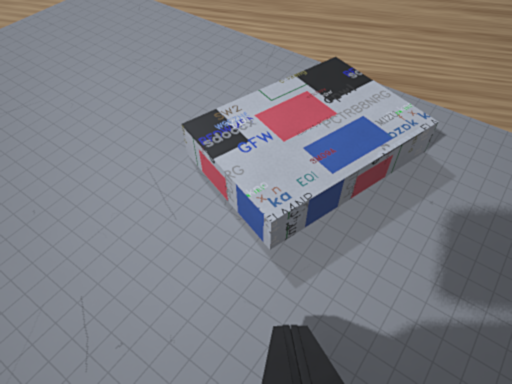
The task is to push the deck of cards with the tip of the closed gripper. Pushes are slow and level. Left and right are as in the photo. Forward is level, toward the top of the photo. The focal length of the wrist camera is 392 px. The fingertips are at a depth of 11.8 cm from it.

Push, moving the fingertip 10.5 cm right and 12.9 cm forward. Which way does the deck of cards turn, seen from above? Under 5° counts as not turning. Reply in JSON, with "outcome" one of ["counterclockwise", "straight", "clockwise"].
{"outcome": "straight"}

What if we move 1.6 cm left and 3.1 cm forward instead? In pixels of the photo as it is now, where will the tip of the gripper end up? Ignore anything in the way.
[238, 245]
